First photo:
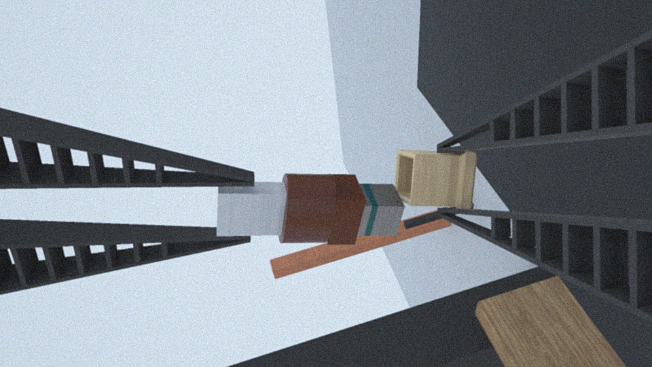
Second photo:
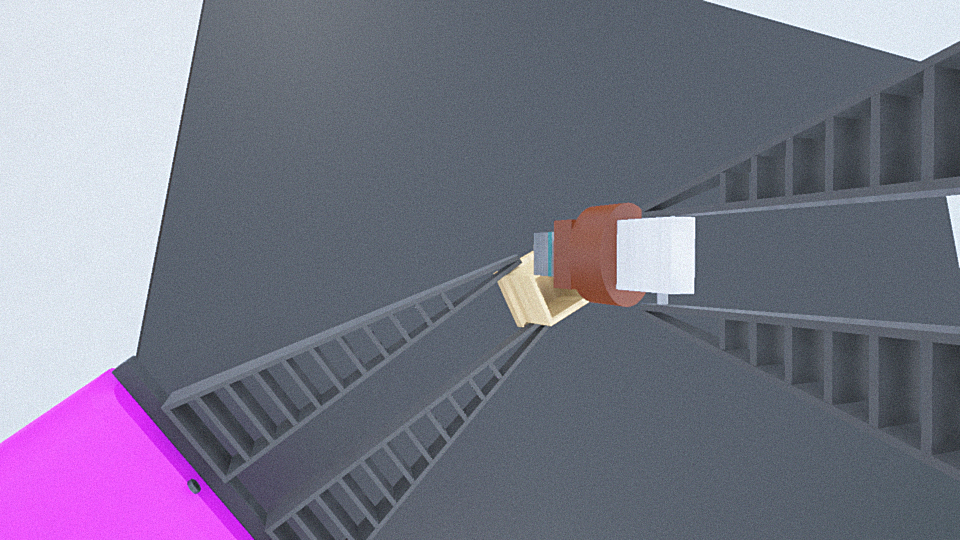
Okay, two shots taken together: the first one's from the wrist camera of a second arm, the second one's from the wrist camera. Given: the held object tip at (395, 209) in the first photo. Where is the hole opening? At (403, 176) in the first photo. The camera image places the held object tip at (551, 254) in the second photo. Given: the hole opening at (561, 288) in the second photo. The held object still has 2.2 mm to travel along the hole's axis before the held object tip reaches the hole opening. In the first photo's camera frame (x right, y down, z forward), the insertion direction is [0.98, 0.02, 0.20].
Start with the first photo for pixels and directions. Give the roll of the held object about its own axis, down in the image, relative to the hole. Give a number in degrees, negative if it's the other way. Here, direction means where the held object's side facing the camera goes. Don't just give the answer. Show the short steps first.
Across its tip, its midline runs from (391, 222) to (399, 195)
Matched to the hole, that would run from (394, 226) to (396, 192)
So it's rolled about 27° down in the image
=> 27
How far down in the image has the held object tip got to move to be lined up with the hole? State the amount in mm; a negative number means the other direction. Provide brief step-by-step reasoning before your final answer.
Tip at (395, 209), hole at (403, 176)
Gap along the axis ≈ 2.2 mm
Pushed straight in, it lands at (400, 209)
Its miss has a component of 33.0 px down in the image
Scale that way ≈ 2.66 px/mm
Offset = 33.0 / 2.66 = 12.4 mm
=> -12.4
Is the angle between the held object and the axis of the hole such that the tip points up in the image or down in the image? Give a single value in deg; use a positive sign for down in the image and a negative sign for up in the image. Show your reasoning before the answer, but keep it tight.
Tip at (395, 209)
50 mm back along its center line: (262, 209)
If it were straight, that would be at (262, 207)
The difference has a component of 1.2 px down in the image
At about 2.83 px/mm, that's 1.2 / 2.83 = 0.4 mm
Its tail end leans asin(0.4 / 50) = 0° that way
=> 0
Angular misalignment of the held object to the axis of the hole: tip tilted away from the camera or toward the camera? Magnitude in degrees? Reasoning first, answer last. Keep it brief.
If it were straight, the held object would be seen about 70° from end-on
It's seen about 68° from end-on
Its tail end leans 70 - 68 = 2° toward the camera, so its tip points away from the camera
=> Away, 2°
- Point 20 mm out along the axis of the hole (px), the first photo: (352, 175)
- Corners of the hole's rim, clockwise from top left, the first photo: (398, 154), (412, 158), (409, 199), (395, 192)
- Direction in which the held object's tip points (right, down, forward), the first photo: [0.97, 0.02, 0.24]
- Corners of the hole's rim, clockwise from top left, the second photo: (535, 278), (569, 258), (586, 297), (553, 318)
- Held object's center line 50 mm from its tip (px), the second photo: (643, 255)
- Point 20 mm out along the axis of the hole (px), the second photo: (595, 290)
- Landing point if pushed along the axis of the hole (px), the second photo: (547, 254)
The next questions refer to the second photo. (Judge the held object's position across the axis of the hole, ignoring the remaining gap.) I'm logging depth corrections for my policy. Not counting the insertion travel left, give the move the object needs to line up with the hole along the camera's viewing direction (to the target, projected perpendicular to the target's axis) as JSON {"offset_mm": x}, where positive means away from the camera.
{"offset_mm": 5.7}
